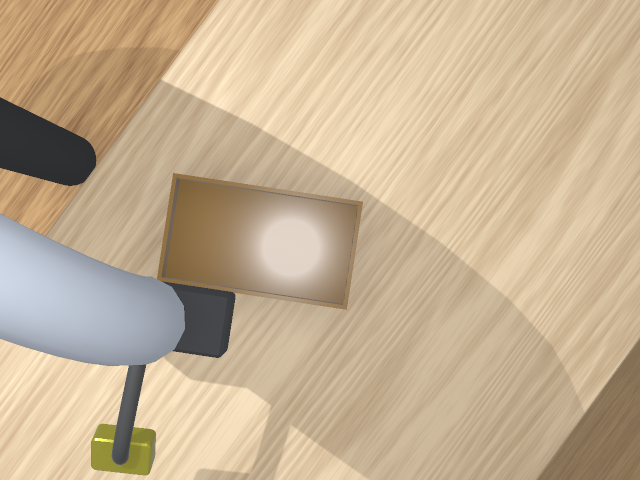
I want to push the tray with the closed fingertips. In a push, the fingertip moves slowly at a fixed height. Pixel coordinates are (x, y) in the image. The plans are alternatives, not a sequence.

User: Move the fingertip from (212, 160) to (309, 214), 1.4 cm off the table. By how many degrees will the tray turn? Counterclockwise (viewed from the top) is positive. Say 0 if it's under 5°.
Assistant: -10

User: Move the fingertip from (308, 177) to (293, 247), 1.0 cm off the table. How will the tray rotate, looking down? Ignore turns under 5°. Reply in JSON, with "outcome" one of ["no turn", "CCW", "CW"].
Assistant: {"outcome": "CW"}

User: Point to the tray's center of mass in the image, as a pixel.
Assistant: (261, 241)

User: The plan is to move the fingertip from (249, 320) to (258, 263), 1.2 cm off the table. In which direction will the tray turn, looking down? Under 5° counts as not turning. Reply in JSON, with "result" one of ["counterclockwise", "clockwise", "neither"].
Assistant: {"result": "neither"}

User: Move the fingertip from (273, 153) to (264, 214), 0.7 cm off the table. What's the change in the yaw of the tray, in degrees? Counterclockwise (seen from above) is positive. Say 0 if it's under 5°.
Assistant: 0

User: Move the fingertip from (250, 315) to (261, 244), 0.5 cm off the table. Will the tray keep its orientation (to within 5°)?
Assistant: Yes.

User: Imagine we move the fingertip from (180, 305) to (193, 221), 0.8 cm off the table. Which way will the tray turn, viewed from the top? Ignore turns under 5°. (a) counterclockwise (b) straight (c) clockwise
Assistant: c

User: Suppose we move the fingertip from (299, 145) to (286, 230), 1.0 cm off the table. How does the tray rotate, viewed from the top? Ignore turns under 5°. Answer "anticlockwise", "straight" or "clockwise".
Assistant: clockwise

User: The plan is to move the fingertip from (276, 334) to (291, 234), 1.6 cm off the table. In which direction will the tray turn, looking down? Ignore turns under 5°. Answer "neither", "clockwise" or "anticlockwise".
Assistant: anticlockwise

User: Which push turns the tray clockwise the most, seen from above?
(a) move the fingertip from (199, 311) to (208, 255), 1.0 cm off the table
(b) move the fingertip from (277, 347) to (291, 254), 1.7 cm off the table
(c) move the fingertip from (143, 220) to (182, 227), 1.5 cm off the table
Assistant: (a)
